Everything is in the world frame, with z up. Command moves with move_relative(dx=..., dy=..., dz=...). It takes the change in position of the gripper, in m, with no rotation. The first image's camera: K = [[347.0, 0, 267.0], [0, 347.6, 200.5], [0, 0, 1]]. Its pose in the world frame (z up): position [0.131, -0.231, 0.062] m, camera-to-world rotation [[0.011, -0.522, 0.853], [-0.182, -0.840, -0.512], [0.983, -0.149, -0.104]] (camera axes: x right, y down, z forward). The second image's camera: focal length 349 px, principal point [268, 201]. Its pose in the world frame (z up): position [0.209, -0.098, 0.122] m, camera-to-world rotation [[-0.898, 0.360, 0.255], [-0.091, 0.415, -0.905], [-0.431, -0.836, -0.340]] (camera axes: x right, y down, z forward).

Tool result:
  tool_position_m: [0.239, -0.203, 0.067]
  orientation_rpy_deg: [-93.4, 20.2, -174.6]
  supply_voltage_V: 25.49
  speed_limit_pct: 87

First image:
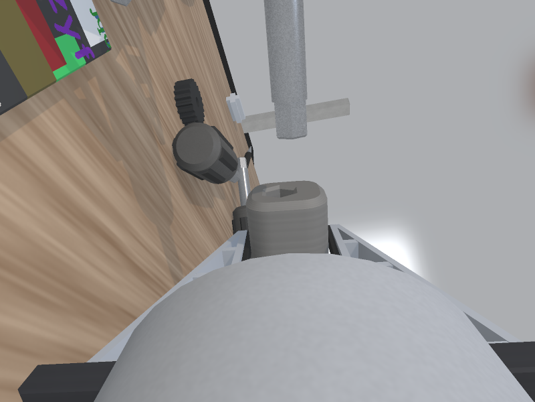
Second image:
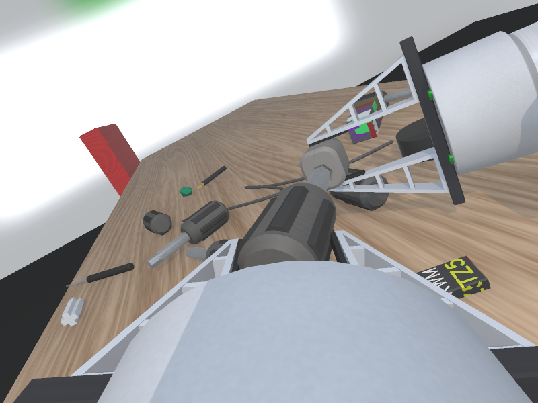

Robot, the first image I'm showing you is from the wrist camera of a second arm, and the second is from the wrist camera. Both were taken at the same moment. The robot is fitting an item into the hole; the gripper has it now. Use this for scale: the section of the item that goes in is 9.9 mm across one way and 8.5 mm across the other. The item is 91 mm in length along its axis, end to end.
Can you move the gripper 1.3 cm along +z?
move_relative(dx=0.000, dy=0.000, dz=0.013)
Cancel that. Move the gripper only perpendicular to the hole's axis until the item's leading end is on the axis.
move_relative(dx=0.005, dy=0.000, dz=-0.005)
